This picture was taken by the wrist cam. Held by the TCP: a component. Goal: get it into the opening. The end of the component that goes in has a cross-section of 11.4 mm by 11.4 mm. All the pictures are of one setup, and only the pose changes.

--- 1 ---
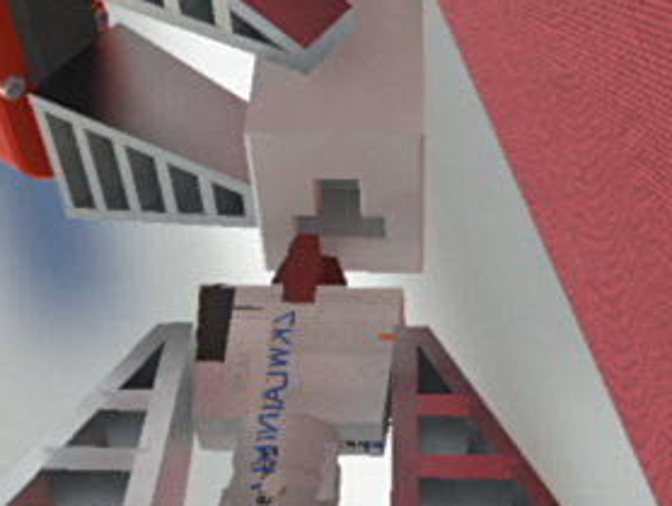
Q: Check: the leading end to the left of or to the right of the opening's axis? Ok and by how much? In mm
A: Left, 3.9 mm
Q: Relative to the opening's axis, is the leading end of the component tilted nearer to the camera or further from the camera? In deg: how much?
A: 0°
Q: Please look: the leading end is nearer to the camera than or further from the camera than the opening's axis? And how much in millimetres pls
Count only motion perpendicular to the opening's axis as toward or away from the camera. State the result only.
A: Further, 7.0 mm
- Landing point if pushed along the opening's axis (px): (311, 240)
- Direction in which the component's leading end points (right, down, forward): [0.09, -0.71, 0.70]

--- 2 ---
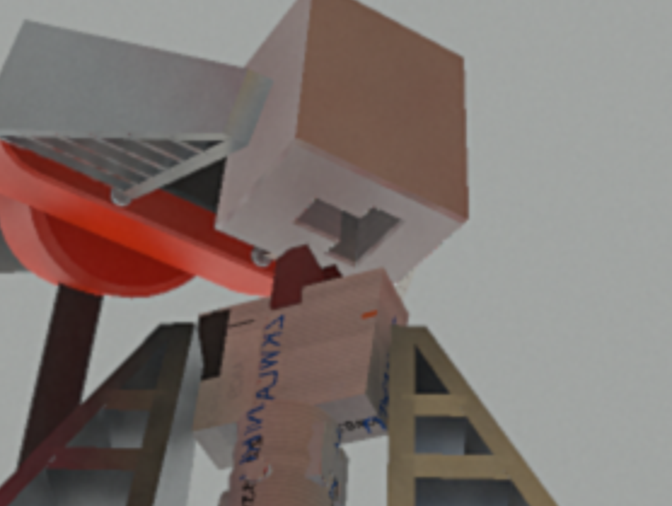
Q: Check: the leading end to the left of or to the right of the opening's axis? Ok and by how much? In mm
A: Left, 4.7 mm
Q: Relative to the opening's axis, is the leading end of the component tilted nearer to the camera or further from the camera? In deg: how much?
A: Further, 7°
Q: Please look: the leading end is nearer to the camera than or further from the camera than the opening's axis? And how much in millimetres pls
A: Further, 0.6 mm
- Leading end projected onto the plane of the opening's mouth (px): (311, 228)
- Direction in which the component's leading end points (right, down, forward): [0.08, -0.61, 0.79]
